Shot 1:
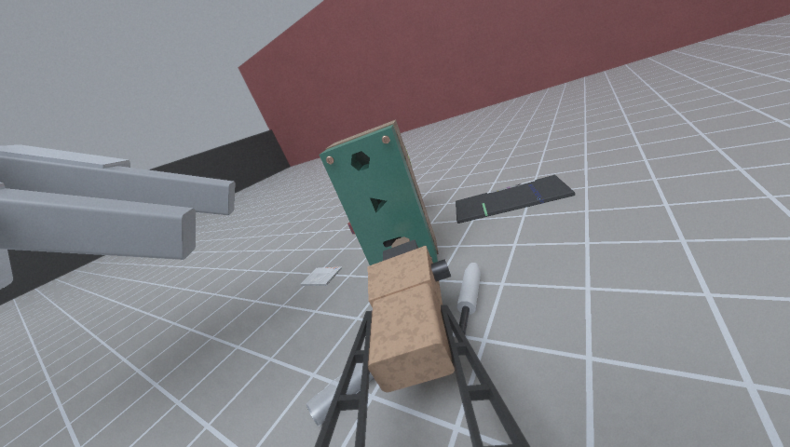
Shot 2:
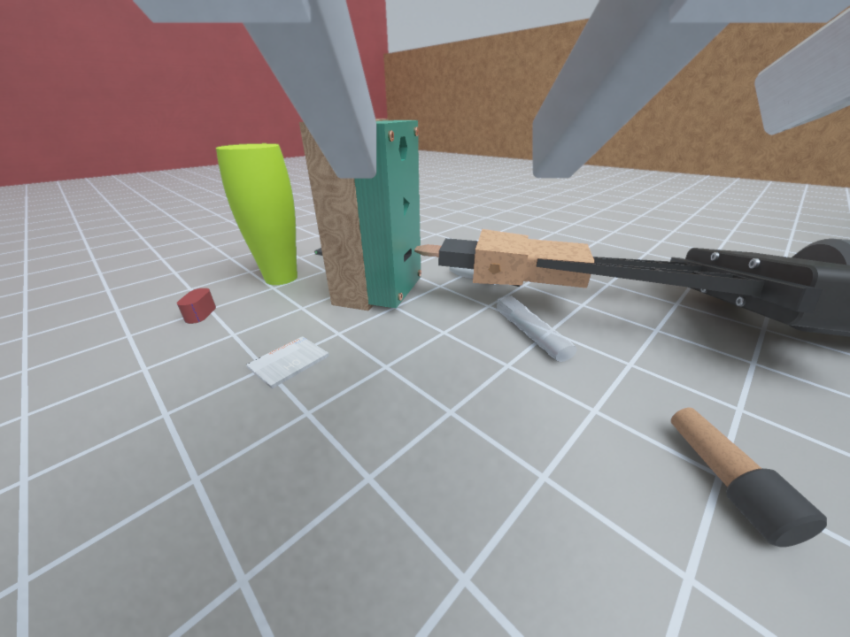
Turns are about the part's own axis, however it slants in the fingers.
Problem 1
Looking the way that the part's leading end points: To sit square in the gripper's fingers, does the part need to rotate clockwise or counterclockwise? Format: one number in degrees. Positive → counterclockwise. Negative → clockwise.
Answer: -17
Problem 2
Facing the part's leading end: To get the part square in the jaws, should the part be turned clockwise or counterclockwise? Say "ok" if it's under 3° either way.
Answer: Counterclockwise
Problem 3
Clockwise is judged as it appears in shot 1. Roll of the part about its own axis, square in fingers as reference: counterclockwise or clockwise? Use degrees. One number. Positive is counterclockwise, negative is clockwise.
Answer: 17
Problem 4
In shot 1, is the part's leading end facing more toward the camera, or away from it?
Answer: Away
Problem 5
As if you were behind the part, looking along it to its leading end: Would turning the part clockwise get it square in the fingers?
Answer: Yes
